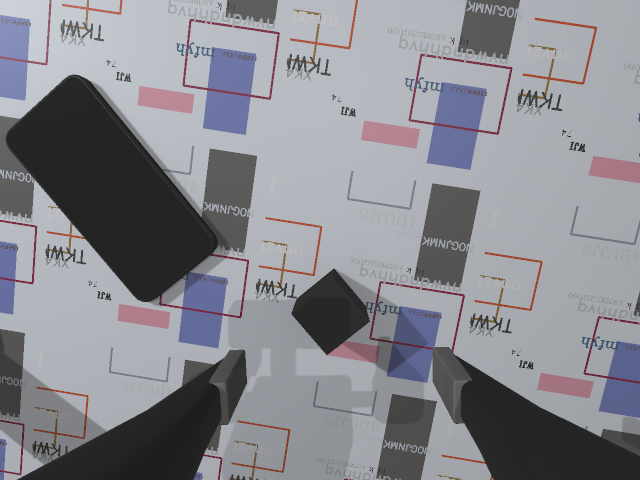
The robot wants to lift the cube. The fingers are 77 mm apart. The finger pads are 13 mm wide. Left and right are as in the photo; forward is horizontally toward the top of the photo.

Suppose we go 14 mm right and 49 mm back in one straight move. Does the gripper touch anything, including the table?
No.
